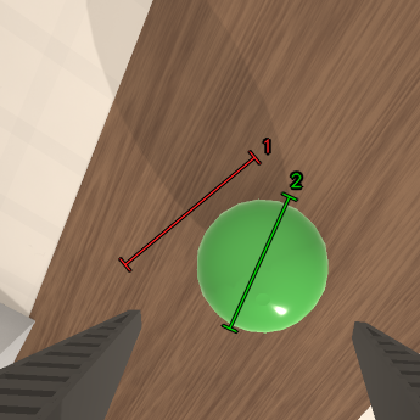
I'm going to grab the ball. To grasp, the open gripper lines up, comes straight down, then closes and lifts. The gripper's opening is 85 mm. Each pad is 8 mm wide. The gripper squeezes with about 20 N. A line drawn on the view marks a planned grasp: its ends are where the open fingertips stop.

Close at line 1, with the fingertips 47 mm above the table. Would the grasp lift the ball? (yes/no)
no
